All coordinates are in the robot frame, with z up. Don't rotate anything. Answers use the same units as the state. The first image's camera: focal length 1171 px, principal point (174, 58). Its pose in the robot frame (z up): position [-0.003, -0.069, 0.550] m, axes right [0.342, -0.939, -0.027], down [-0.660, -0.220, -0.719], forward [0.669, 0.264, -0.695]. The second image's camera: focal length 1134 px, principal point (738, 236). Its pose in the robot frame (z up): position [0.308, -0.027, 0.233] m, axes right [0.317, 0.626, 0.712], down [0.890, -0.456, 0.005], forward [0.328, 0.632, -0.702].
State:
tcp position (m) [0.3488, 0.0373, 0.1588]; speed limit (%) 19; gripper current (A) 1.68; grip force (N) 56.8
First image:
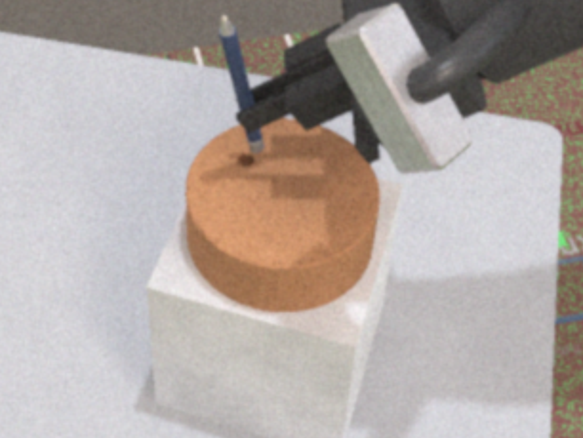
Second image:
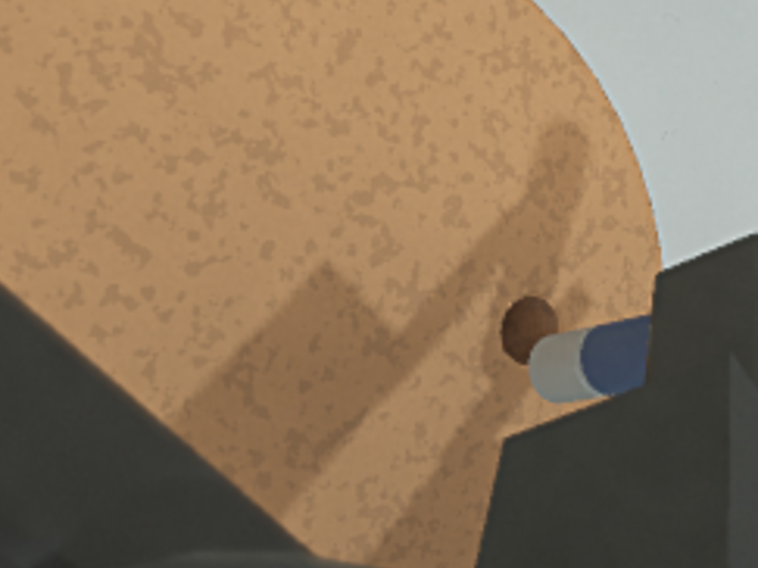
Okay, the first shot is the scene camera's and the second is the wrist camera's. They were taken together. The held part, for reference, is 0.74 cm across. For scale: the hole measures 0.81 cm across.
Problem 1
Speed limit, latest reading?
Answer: 19%

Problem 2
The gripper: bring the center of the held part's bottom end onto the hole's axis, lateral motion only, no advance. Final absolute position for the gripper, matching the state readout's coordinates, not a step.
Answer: [0.3475, 0.0423, 0.1588]

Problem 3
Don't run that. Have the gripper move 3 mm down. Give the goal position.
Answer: [0.3488, 0.0373, 0.1558]
